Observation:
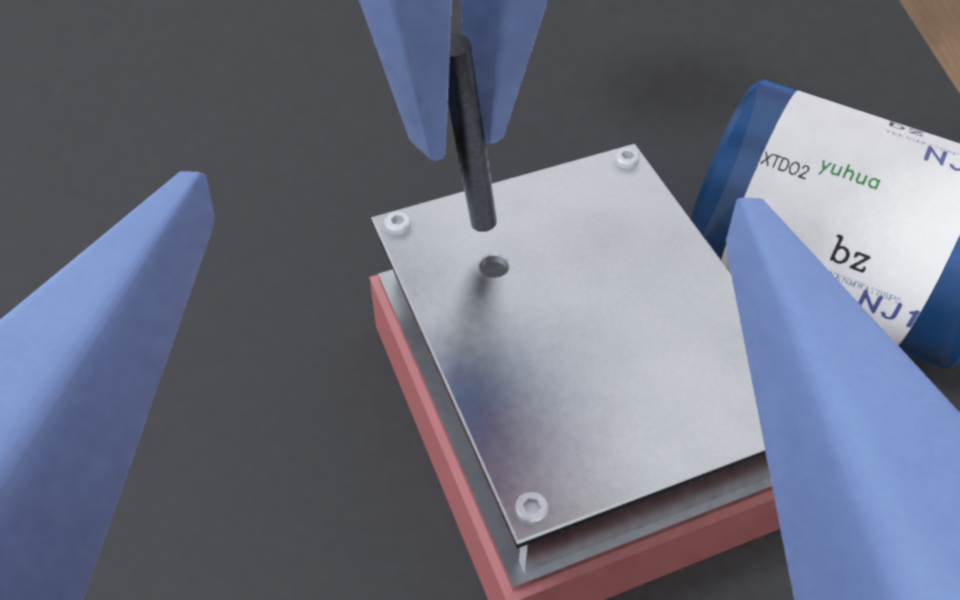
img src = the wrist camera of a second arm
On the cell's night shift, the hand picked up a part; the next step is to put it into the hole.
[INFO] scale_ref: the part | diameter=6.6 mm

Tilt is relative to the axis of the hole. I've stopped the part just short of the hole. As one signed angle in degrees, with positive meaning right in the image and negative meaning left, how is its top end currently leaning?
-7°

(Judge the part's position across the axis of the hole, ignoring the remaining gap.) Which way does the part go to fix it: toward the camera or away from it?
Toward the camera, 5 mm.

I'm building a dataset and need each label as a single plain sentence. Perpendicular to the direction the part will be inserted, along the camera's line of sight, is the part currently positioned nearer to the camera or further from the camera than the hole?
It is positioned further from the camera.

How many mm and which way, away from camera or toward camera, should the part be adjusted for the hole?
5 mm toward the camera.

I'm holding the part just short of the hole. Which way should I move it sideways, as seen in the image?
Right.

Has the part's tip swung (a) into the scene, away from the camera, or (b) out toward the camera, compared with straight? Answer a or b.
a
